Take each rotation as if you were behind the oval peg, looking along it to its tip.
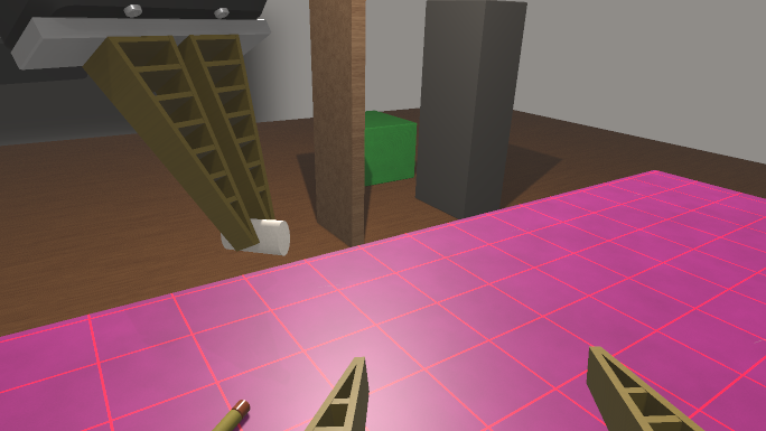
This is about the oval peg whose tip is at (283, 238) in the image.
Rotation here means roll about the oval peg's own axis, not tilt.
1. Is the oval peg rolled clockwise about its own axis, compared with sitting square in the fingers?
No
